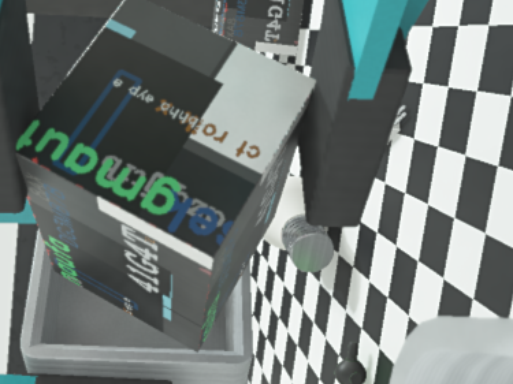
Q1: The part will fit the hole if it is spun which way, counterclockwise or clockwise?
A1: counterclockwise
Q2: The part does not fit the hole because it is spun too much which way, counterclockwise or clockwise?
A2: clockwise
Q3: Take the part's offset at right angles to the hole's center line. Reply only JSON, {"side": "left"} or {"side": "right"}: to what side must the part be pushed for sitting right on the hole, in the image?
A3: {"side": "left"}
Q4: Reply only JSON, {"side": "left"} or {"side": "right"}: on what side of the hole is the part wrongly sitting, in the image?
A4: {"side": "right"}
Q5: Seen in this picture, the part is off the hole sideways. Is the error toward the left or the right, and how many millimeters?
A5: Toward the right, 5.9 mm
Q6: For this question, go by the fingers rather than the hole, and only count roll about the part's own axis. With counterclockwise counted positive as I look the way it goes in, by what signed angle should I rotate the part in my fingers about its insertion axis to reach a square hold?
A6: 28°
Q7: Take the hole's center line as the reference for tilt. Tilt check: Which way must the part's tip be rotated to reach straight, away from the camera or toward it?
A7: The tip must be rotated 12° toward the camera.
